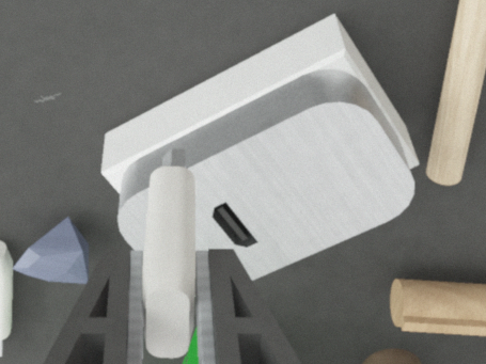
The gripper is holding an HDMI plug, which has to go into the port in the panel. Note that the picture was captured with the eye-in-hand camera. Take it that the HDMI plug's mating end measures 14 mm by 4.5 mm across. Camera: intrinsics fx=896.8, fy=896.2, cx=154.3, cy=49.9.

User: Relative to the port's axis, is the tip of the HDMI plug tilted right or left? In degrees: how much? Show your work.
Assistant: Tip at [173, 177]
30 mm back along its center line: [169, 278]
If it were straight, that would be at [173, 289]
The difference has a component of 3.0 px left
At about 5.79 px/mm, that's 3.0 / 5.79 = 0.5 mm
Its back end leans asin(0.5 / 30) = 1° that way, so its tip points right
So: 1° right

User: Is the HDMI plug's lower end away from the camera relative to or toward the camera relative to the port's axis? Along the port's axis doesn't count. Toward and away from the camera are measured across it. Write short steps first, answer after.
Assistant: Tip at [173, 177], port at [232, 226]
Gap along the axis ≈ 11.4 mm
Pushed straight in, it lands at [173, 142]
Its miss has a component of 86.1 px toward the camera
Scale that way ≈ 3.51 px/mm
Offset = 86.1 / 3.51 = 24.5 mm
So: Toward

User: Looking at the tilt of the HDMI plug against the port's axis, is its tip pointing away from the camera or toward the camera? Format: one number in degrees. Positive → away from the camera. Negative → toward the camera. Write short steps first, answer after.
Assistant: If it were straight, the HDMI plug would be seen about 40° from end-on
It's seen about 35° from end-on
Its back end leans 40 - 35 = 5° toward the camera, so its tip points away from the camera
So: 5

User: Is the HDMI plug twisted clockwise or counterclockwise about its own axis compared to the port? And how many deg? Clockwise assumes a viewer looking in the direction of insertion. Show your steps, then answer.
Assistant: Across its tip, its midline runs from [162, 176] to [184, 177]
Matched to the port, that would run from [164, 181] to [183, 172]
So it's rolled about 33° clockwise
So: 33° clockwise
